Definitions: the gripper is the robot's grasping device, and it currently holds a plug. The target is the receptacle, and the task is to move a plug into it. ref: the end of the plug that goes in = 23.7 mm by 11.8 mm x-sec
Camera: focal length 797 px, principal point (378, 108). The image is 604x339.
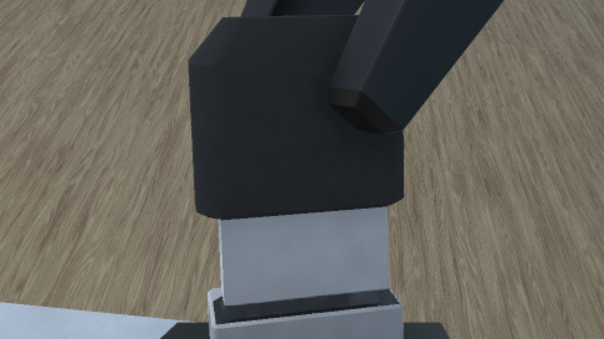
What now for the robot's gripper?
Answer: It's lined up and straight, so slide it straight in.

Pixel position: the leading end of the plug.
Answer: (302, 284)

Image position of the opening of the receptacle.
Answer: (302, 296)

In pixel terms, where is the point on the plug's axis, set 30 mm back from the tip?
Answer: (296, 85)

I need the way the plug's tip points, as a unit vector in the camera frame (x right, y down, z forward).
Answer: [0.01, 0.99, 0.14]

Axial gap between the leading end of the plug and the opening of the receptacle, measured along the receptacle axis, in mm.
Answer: 2 mm

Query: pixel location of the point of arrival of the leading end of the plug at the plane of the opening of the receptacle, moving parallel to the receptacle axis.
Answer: (302, 296)

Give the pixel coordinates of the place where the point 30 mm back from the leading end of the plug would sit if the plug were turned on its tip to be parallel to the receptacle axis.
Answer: (296, 85)
